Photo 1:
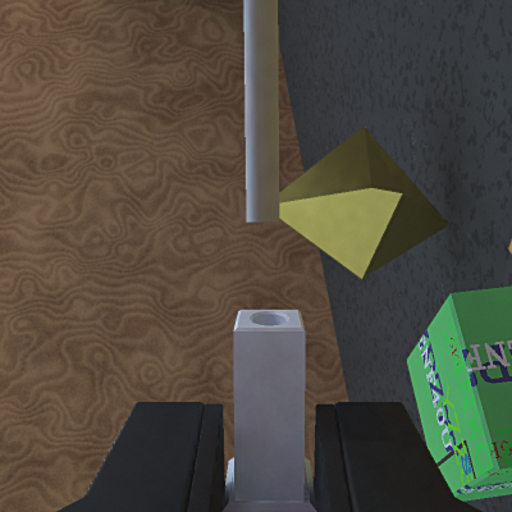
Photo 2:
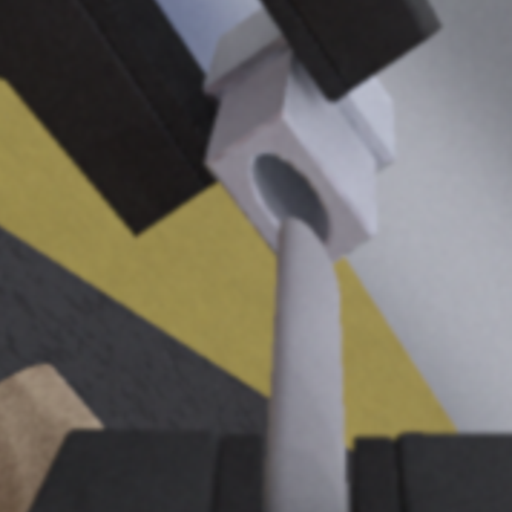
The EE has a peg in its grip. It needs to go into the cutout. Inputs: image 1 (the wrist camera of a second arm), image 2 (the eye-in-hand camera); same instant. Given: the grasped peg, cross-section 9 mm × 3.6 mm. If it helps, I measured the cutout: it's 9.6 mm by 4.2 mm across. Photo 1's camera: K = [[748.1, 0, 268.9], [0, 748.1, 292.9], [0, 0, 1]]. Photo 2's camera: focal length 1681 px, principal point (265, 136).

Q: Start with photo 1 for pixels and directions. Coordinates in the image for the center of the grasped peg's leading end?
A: (263, 221)
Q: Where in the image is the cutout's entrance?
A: (269, 317)
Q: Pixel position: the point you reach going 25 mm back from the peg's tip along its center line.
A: (261, 12)
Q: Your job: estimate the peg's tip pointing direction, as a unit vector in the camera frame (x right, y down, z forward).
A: [0.01, 0.99, 0.11]
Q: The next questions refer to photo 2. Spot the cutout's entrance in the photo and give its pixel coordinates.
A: (291, 201)
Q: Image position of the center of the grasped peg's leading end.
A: (308, 267)
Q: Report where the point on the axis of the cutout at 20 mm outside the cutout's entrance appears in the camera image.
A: (280, 293)
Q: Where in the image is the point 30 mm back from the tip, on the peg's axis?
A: (307, 463)
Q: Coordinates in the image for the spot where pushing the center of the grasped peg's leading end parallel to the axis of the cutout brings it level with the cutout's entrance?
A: (312, 215)
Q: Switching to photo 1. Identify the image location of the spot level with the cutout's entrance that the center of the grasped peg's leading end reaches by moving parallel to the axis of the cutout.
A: (263, 315)
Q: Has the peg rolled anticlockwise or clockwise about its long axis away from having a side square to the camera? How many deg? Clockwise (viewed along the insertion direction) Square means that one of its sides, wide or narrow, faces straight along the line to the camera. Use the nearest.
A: Clockwise, 14 degrees
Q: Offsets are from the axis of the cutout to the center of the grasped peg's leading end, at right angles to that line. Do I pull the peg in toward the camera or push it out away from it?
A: Pull it in toward the camera, 2 mm.
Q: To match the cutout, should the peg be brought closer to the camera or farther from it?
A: Closer
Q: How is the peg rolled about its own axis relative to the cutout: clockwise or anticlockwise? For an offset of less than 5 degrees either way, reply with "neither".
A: Clockwise
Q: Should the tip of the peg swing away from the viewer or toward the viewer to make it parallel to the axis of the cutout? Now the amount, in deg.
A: Away, 2 degrees
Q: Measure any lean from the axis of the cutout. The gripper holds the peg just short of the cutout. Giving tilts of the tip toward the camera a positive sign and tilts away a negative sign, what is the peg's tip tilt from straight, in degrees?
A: +2°
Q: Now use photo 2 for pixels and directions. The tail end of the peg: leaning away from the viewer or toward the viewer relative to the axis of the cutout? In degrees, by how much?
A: Away, 1 degree
